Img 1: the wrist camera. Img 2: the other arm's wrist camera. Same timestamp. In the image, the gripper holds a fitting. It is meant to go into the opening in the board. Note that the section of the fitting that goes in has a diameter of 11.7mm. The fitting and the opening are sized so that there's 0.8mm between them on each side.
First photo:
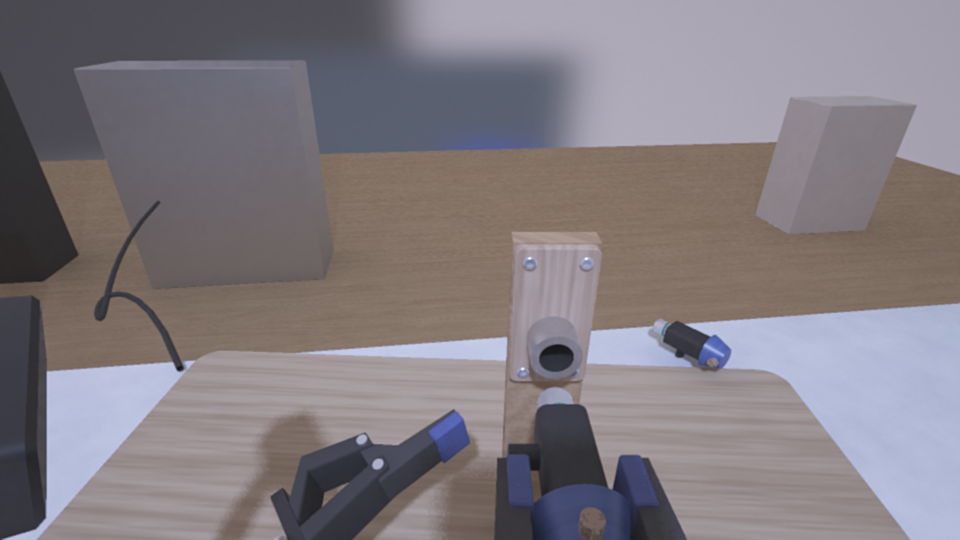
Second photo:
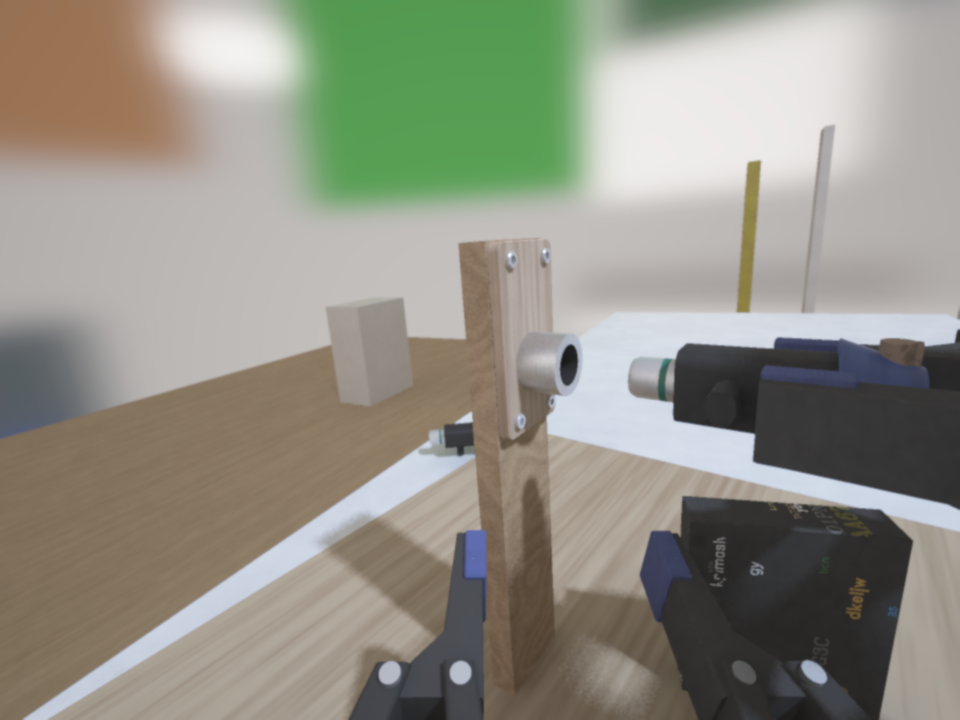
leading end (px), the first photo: [554, 398]
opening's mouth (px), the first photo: [556, 358]
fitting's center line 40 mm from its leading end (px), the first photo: [575, 505]
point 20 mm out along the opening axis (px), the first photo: [565, 395]
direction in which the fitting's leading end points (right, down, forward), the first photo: [-0.01, -0.47, 0.88]
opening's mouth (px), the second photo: [569, 365]
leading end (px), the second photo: [633, 376]
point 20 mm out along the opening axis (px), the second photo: [632, 371]
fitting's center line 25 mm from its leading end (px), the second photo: [735, 387]
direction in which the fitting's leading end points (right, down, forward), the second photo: [-0.80, -0.09, 0.59]
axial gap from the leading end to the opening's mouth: 21.6 mm
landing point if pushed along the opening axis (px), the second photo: [563, 368]
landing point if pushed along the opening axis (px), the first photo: [545, 358]
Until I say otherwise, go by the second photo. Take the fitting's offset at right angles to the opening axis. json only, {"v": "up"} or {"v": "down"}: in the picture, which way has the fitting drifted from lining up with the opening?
{"v": "down"}
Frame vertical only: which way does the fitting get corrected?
Toward the top
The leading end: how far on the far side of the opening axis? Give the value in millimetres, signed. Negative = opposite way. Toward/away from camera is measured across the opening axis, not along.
-3.8
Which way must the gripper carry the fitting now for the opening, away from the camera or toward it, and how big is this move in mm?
Away from the camera, 3.8 mm.
